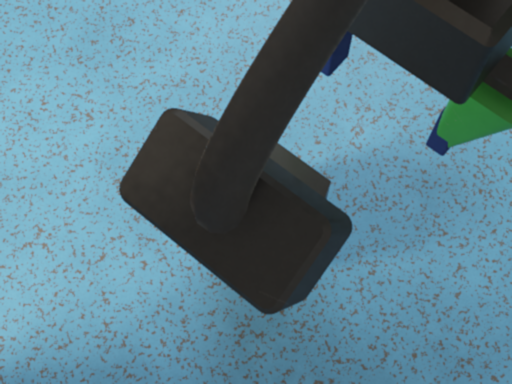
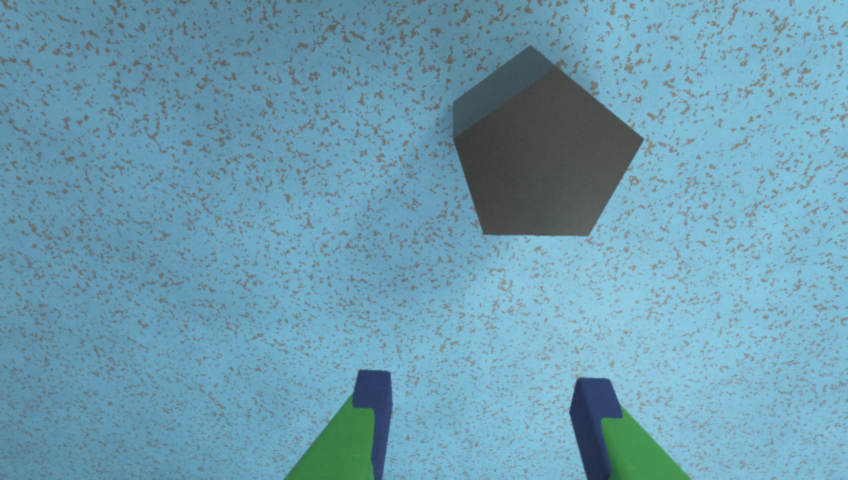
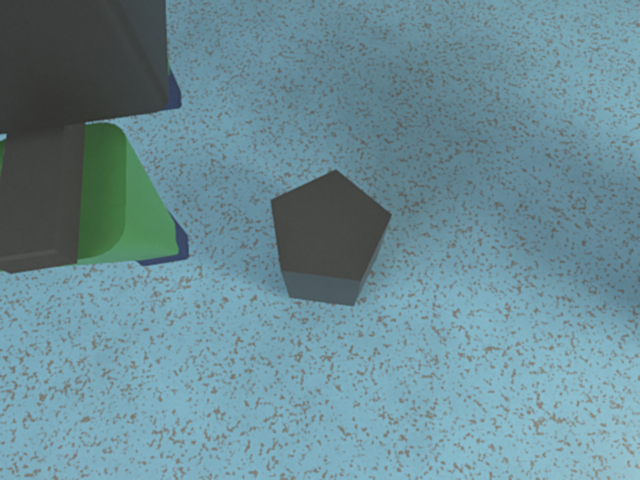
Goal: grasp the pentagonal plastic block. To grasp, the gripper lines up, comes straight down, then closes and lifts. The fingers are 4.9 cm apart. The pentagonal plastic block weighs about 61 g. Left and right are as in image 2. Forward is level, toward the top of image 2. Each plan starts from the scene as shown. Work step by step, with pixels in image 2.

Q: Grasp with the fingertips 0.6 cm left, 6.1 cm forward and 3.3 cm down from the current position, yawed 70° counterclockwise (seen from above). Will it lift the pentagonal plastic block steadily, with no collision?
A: Open fingertips: (434, 212) and (504, 44)
Their height above the table: 3.9 cm
Way in: clear.
The fingers overlap it by 0.3 cm from their tips.
They meet a corner or a slope.
That's too steep for friction to hold.
Answer: No.

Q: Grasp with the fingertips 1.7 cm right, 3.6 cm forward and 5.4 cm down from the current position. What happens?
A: Open fingertips: (455, 191) and (602, 193)
Their height above the table: 1.8 cm
Way in: clear.
The fingers overlap it by 2.4 cm from their tips.
Width at the pads: 3.5 cm
Once gripped, the pads press on it about 20° from head-on.
Weight: about 61 g
Center of mass: (532, 143), 1.9 cm horizontally from the middle of where it's gripped
The pads can hold that.
Answer: It's held firmly, and lifts cleanly.

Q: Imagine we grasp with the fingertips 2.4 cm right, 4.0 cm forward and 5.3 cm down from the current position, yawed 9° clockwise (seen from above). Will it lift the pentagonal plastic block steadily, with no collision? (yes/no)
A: Open fingertips: (480, 169) and (626, 193)
Their height above the table: 1.9 cm
Way in: a finger hits the pentagonal plastic block at (487, 178).
Answer: no

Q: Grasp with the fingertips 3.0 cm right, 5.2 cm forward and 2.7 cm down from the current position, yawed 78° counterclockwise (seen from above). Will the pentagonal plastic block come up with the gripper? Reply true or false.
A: Open fingertips: (568, 255) and (642, 85)
Their height above the table: 4.5 cm
Way in: clear.
Between the pads: nothing. They close 0.3 cm short of it.
Answer: false

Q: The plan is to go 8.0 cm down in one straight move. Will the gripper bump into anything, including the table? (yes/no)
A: Path of the gripper's tip: (481, 391) to (470, 242)
Height above the table: 7.2 cm to -0.8 cm
After 7.3 cm, a finger hits the table at (553, 240).
Answer: yes
